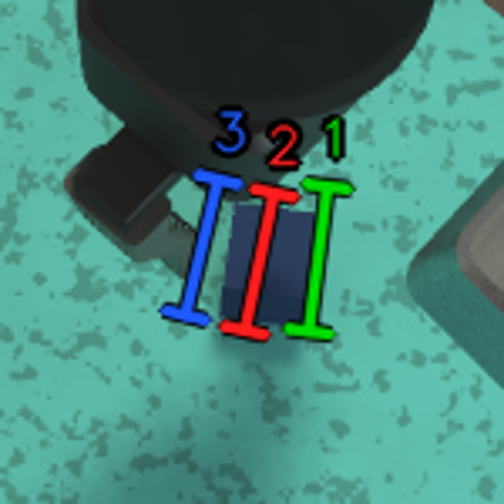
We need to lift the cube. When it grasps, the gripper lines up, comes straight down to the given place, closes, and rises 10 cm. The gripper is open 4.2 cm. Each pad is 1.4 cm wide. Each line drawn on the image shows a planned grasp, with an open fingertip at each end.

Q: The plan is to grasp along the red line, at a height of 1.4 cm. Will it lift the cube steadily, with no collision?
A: Yes
